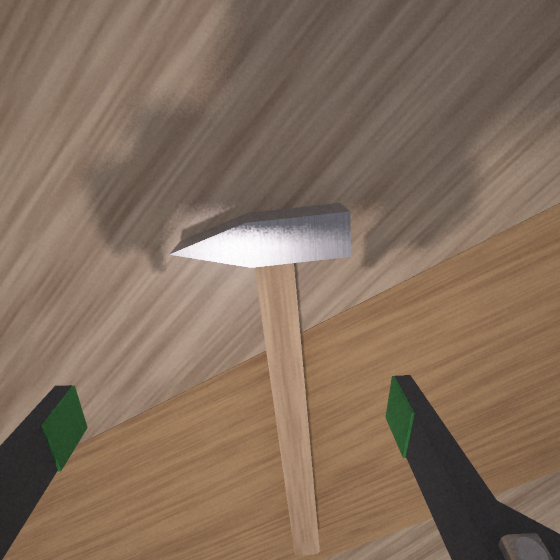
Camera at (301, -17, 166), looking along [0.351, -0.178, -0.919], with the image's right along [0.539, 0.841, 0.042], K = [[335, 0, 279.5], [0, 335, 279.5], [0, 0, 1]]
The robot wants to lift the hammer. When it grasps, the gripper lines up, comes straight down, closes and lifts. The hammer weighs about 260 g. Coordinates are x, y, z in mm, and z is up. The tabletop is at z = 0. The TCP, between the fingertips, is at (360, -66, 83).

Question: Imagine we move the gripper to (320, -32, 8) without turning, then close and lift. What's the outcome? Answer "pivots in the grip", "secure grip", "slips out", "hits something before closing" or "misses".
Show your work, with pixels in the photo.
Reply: Open fingertips: (153, 196) and (362, 194)
Their height above the table: 8 mm
Way in: clear.
The fingers overlap it by 13 mm from their tips.
They meet a corner or a slope.
That's too steep for friction to hold.
Answer: slips out

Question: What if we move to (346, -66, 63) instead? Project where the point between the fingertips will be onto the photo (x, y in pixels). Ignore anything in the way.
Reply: (218, 334)

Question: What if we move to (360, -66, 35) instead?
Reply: (245, 323)
